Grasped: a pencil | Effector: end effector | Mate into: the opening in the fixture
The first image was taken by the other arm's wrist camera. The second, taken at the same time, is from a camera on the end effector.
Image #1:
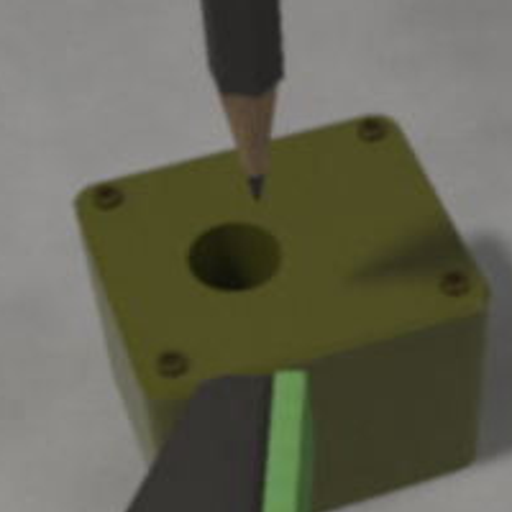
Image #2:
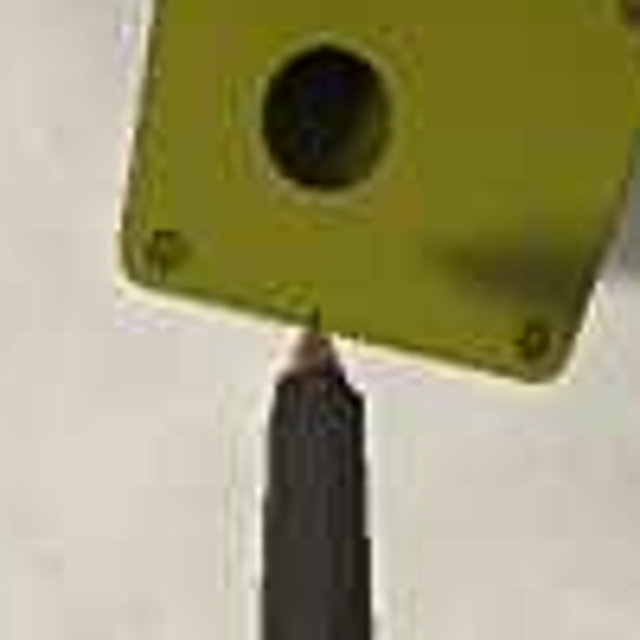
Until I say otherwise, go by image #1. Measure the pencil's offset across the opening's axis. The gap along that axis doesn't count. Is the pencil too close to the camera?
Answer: Yes.

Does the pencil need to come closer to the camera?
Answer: No.

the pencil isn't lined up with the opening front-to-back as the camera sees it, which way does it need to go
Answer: back, away from the camera

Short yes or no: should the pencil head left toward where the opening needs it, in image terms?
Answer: Yes
